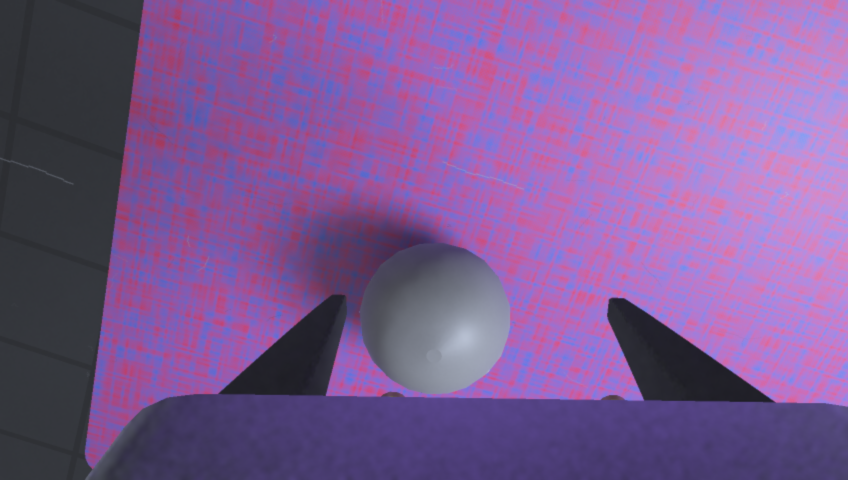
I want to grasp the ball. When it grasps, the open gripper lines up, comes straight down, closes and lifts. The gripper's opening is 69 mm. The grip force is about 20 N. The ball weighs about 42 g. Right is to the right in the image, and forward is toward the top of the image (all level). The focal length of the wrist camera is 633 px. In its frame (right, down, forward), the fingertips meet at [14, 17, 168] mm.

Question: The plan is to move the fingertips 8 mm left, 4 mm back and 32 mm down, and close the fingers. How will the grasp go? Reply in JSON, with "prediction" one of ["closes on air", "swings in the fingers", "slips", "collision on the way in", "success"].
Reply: {"prediction": "slips"}
